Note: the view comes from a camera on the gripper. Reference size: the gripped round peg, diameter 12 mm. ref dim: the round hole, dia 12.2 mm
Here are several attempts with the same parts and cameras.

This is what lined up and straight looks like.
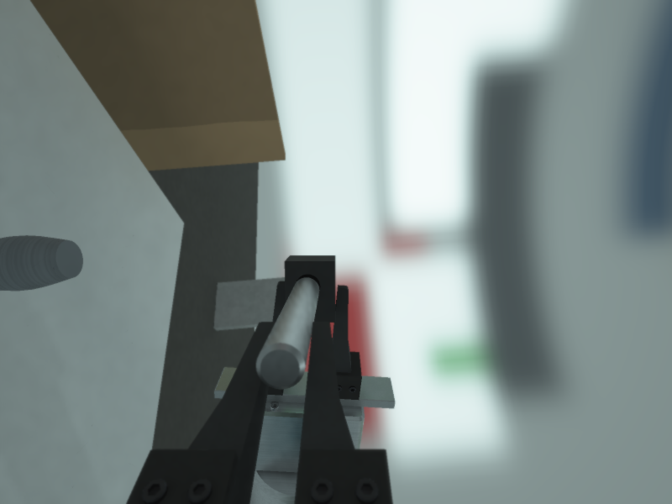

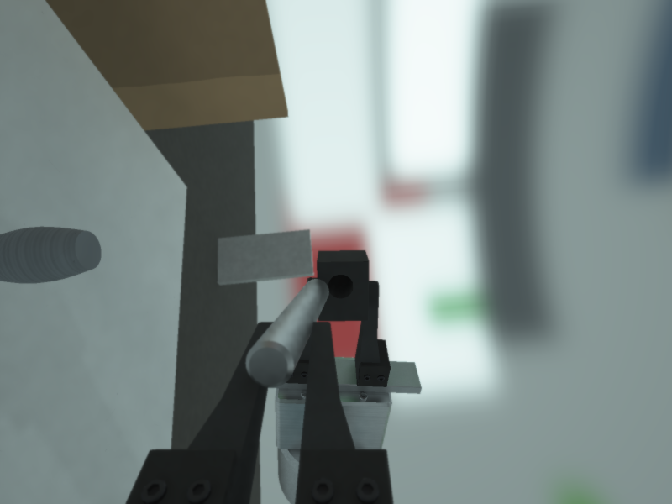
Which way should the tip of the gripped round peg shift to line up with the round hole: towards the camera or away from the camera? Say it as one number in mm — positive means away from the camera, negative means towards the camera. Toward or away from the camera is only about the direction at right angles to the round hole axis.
-1.1

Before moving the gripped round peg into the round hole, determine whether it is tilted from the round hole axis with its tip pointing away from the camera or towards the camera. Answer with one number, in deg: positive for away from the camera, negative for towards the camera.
8

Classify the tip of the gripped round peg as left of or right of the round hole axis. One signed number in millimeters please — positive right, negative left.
-11.2

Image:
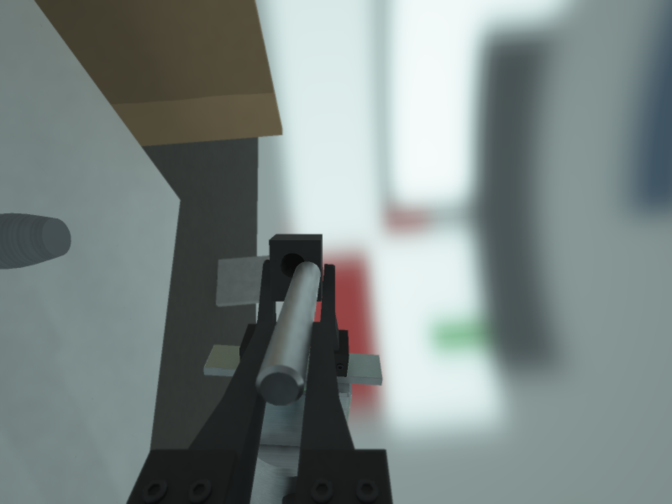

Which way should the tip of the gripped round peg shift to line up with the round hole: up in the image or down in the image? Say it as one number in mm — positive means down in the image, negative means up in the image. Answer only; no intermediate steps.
-1.9

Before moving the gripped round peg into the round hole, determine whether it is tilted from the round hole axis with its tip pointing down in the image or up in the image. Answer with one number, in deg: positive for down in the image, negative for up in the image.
-6

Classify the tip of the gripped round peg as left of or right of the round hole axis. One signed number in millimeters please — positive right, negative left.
7.7

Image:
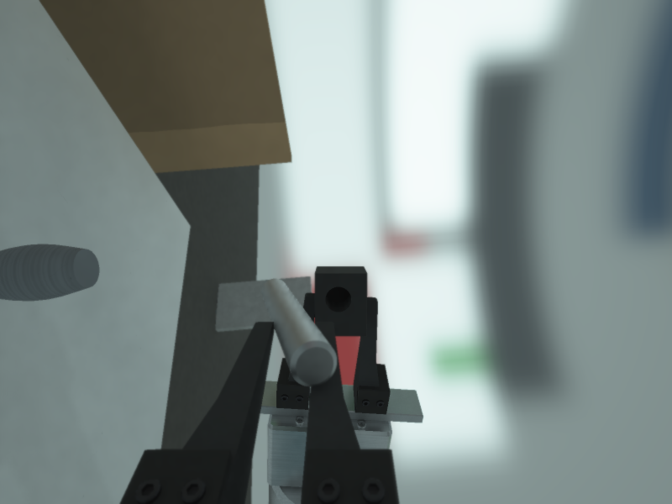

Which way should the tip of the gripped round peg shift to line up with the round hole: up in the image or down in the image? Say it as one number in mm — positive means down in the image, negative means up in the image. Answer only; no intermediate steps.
4.7

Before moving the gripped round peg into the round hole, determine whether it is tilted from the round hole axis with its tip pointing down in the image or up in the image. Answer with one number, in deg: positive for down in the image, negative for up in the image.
0

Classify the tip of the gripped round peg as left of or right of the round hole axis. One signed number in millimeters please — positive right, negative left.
-29.7

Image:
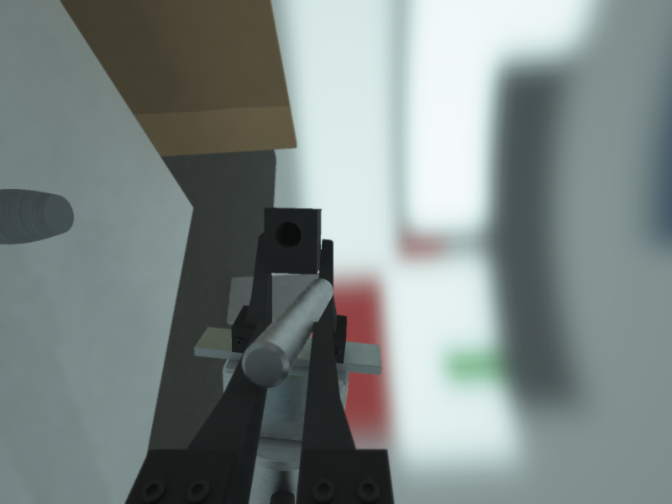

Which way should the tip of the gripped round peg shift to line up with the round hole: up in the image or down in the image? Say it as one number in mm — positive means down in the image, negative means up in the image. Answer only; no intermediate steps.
-25.8

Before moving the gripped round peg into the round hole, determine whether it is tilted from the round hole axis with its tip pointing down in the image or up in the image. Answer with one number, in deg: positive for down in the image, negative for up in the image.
0

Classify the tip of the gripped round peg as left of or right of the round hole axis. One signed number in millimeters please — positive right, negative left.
15.2

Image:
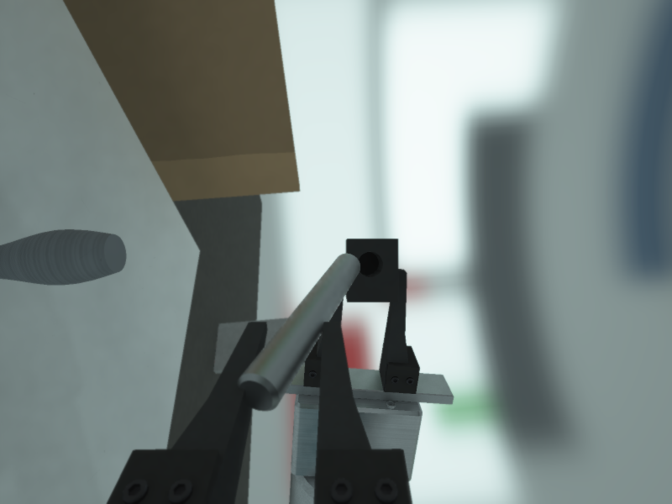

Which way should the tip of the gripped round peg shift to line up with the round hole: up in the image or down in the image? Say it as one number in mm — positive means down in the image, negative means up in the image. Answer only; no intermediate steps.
0.3

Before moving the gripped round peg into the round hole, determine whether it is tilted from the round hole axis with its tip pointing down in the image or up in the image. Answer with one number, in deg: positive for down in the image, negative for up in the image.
-21

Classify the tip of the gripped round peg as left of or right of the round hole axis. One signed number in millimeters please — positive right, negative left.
-10.8
